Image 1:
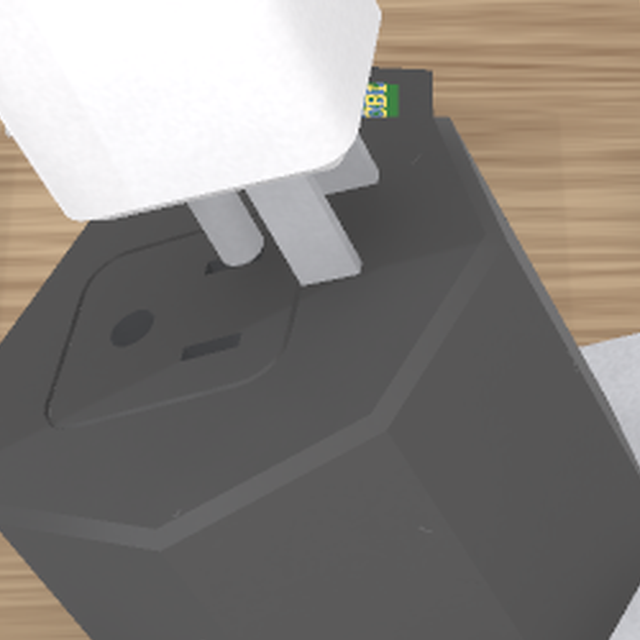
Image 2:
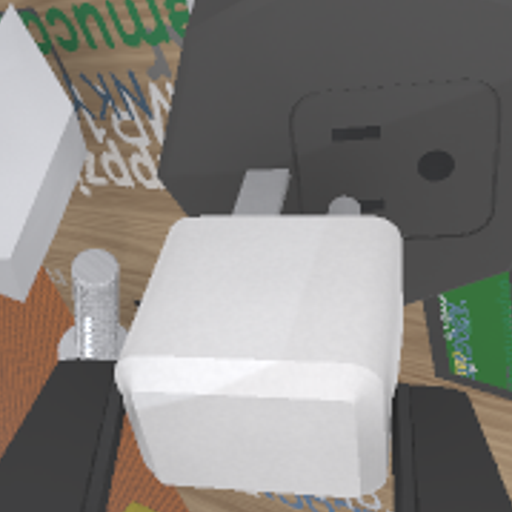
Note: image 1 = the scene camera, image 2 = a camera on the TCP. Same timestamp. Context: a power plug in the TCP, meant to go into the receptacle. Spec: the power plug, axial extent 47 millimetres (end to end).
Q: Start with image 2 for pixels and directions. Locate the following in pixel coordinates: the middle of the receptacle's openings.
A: x=394, y=168
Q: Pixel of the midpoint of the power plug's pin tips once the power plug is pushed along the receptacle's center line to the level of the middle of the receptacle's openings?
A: x=307, y=203
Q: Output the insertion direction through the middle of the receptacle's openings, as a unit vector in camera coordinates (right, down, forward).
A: [0.12, -0.77, 0.63]
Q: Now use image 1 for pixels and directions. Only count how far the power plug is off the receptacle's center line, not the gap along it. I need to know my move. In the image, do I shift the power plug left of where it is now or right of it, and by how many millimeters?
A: Left of it, 14 mm
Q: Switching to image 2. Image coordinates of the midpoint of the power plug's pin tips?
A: x=306, y=208
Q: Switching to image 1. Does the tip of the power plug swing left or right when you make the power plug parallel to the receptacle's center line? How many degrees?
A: 1.8 degrees right
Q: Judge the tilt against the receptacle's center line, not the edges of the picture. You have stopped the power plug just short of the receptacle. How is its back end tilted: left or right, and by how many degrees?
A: Right, 1.8°
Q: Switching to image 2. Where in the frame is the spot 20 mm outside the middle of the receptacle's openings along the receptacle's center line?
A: x=393, y=261
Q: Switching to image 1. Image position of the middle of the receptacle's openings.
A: x=180, y=314
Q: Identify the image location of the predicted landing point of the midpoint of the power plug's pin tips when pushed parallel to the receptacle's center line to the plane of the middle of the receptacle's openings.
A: x=301, y=248
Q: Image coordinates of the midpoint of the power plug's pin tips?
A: x=296, y=240
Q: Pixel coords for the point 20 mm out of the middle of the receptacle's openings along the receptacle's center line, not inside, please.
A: x=80, y=173
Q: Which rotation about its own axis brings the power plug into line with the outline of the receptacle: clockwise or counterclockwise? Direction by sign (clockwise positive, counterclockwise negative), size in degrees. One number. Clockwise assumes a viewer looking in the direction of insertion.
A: -0.6
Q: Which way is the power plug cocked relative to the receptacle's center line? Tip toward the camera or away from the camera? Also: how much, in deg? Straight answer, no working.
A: 4.7 degrees away
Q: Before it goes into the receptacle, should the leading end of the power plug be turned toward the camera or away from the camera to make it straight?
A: toward
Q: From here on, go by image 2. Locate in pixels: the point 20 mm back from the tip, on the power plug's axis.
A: x=285, y=294
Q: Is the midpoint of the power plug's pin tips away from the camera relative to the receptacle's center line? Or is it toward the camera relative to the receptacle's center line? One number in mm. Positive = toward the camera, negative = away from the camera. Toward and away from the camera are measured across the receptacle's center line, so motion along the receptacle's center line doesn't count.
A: -7
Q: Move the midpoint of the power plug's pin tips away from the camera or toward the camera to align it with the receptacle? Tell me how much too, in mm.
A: 7 mm toward
